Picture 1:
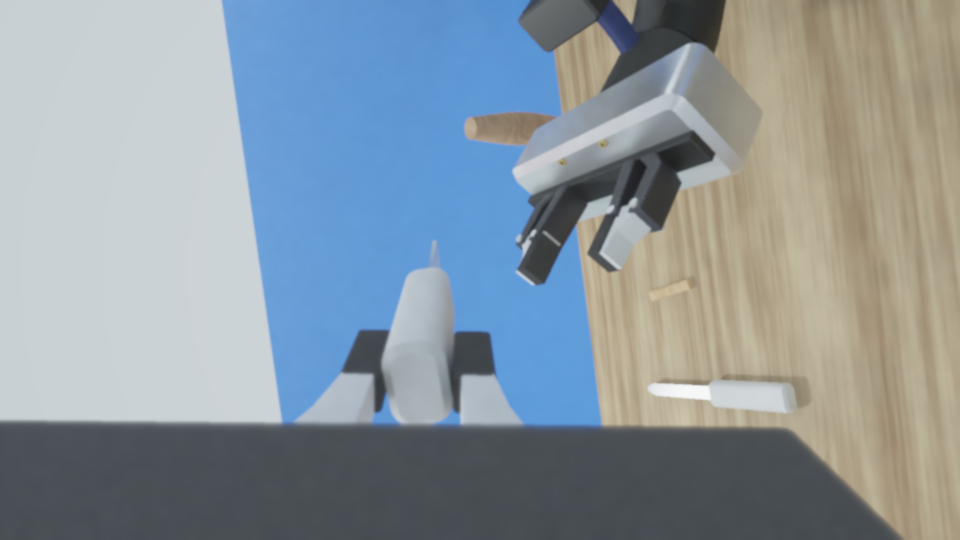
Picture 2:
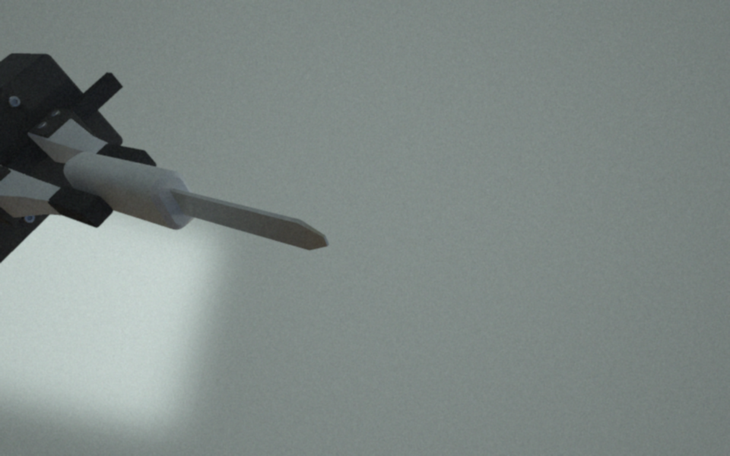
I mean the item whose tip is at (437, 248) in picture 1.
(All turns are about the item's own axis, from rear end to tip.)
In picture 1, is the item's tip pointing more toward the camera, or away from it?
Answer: away

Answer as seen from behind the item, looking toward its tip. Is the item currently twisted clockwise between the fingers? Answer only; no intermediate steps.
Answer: no

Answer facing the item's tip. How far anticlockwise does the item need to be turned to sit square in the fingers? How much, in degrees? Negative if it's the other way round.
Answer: 10

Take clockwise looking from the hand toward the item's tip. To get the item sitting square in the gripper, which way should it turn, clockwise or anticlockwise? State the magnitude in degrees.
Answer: 10 degrees clockwise
